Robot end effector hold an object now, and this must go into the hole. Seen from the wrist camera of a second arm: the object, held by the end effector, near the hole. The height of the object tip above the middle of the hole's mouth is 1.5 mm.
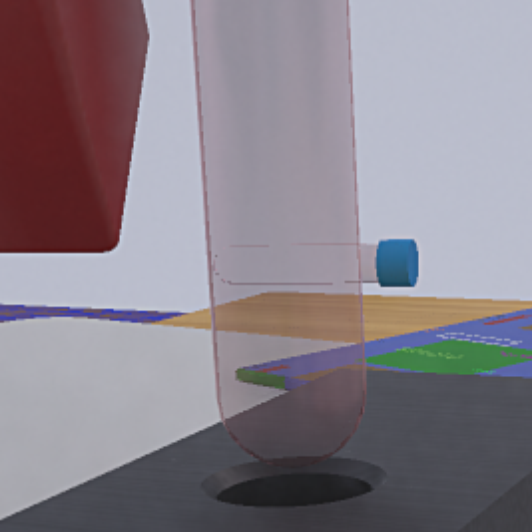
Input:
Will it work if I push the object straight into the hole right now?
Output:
Yes. It's lined up and straight, so slide it straight in.
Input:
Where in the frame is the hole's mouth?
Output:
(294, 480)
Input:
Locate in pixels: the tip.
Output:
(295, 463)
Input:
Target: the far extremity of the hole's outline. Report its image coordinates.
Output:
(293, 460)
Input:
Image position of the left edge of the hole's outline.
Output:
(214, 485)
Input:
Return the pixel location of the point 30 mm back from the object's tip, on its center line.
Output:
(276, 114)
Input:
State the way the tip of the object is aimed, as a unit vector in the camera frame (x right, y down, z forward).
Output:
[0.04, 0.98, 0.20]
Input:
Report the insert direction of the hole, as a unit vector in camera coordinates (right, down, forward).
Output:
[0.04, 0.98, 0.20]
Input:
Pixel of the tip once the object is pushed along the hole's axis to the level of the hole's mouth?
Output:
(296, 480)
